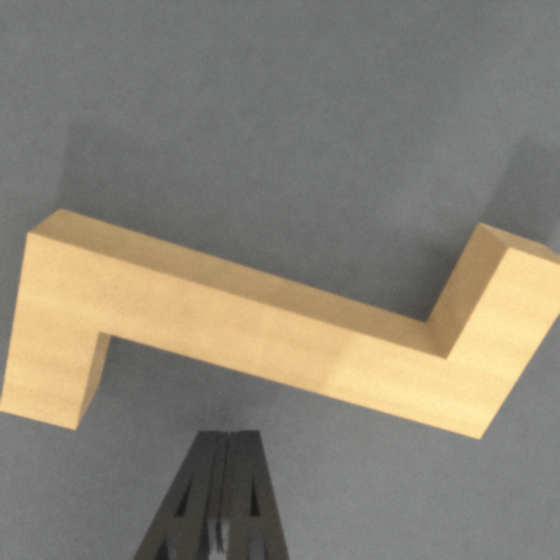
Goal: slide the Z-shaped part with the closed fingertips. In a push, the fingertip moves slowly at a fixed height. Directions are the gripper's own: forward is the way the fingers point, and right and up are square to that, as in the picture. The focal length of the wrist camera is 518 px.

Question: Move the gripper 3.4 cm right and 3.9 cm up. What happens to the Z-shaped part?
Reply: It slides, and turns counterclockwise by about 25° (seen from above).

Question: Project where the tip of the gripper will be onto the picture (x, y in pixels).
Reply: (400, 283)
